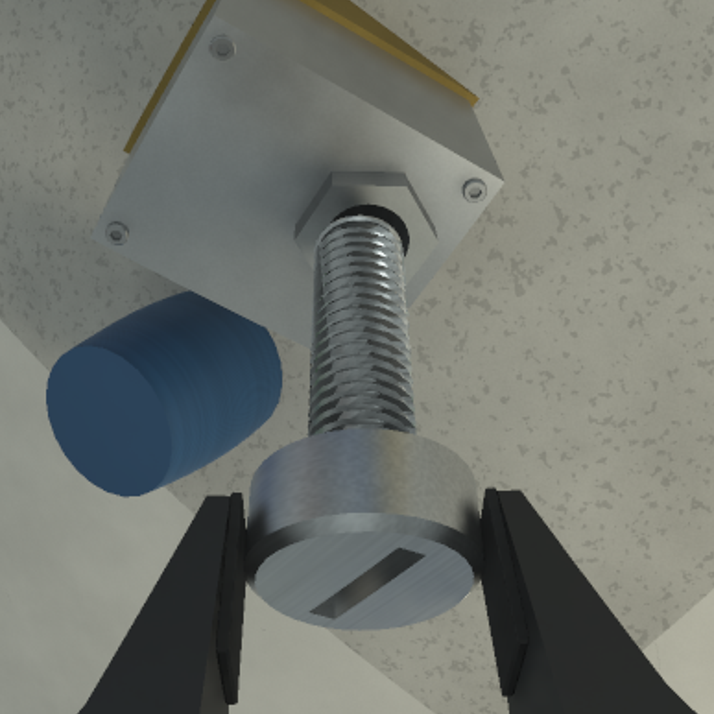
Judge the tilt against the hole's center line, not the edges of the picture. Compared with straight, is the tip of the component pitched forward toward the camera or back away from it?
The tip is pitched forward toward the camera.

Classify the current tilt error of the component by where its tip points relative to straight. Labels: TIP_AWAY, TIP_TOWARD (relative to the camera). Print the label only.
TIP_TOWARD

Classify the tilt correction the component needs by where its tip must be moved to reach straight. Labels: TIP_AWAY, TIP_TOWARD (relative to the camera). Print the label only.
TIP_AWAY

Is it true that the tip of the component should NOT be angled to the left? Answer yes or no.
no

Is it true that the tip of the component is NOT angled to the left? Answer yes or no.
yes

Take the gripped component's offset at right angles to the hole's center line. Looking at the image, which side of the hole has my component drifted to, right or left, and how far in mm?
Left, 1.9 mm

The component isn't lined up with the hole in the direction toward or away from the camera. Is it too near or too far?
Too near

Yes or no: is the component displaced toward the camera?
Yes

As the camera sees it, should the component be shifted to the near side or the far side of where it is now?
the far side
